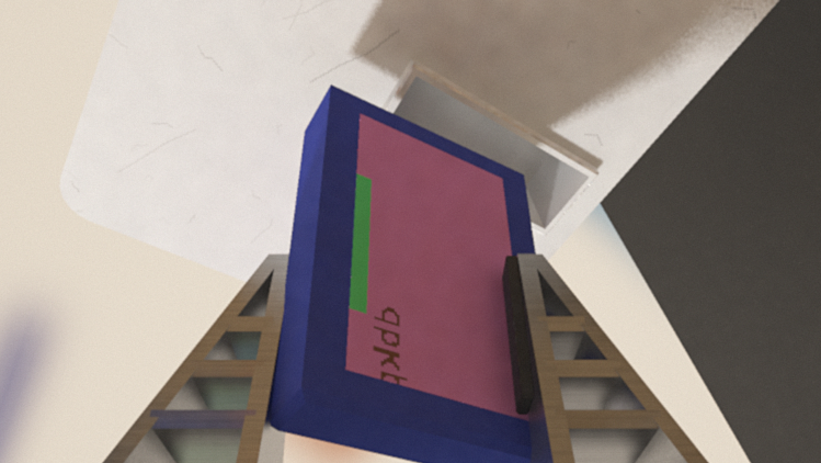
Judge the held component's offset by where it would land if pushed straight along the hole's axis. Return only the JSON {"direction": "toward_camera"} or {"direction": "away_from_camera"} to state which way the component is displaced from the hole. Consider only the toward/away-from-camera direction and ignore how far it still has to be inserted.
{"direction": "toward_camera"}

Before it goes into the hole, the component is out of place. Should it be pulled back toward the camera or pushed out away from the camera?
Pushed out

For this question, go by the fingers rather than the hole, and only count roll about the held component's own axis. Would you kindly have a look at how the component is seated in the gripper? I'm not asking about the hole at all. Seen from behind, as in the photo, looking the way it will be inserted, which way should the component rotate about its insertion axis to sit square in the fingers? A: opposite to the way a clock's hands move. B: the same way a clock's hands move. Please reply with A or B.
A

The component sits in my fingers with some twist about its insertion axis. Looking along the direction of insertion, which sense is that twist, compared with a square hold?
Clockwise

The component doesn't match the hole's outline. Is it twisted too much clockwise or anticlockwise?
anticlockwise

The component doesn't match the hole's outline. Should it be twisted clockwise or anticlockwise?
clockwise

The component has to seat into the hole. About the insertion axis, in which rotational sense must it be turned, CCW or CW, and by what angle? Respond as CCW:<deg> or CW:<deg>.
CW:2

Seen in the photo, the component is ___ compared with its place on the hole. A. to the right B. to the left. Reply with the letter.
B

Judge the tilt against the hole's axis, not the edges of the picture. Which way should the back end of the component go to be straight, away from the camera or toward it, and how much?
Toward the camera, 12 degrees.

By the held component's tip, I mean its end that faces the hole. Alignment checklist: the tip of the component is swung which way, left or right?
right
